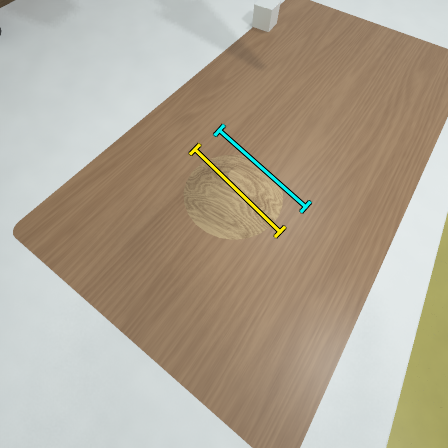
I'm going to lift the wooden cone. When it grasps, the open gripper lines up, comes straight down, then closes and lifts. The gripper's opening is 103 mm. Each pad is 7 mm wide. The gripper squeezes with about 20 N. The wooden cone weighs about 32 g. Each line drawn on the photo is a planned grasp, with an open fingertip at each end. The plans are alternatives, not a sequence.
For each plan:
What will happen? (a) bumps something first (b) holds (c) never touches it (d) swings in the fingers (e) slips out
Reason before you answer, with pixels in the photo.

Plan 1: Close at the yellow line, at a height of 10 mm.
Open fingertips: (194, 149) and (280, 231)
Way in: clear.
The fingers overlap it by 15 mm from their tips.
They meet a corner or a slope.
That's too steep for friction to hold.
Answer: e

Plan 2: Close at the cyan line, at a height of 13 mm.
Open fingertips: (219, 130) and (305, 206)
Way in: clear.
Between the pads: nothing. They close 2 mm short of it.
Answer: c
